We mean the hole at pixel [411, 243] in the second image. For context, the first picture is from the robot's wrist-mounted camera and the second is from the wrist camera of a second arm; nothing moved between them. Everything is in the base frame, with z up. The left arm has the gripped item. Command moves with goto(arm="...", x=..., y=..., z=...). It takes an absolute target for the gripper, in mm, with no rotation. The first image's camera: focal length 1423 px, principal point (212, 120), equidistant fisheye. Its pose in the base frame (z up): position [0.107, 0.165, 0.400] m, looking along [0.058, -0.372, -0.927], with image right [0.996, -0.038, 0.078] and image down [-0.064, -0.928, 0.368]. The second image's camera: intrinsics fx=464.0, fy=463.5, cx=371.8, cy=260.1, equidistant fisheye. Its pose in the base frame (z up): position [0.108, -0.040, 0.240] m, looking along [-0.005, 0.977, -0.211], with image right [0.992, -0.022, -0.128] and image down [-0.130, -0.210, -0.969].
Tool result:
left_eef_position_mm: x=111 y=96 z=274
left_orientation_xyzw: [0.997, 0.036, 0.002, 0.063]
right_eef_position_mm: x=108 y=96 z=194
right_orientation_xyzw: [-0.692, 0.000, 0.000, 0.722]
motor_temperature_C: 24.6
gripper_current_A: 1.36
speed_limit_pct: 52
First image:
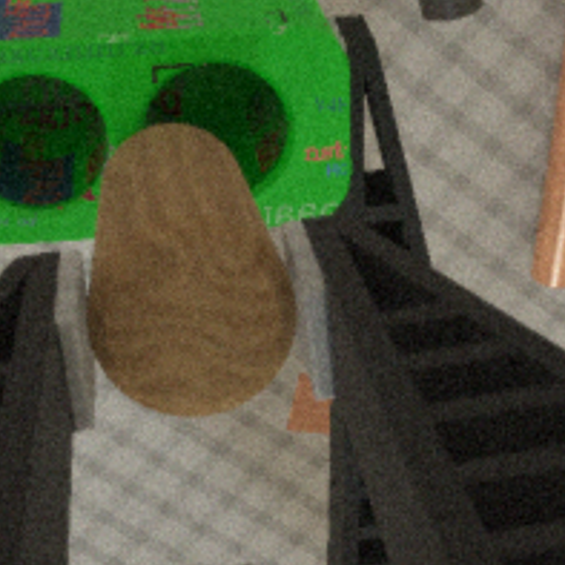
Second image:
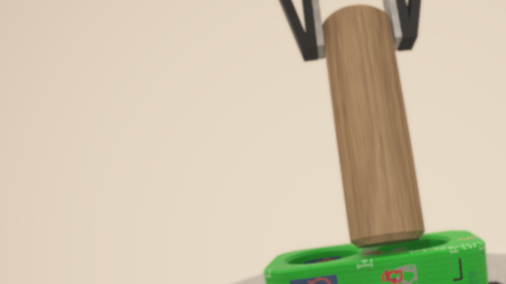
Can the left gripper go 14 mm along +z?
goto(arm="left", x=111, y=96, z=288)
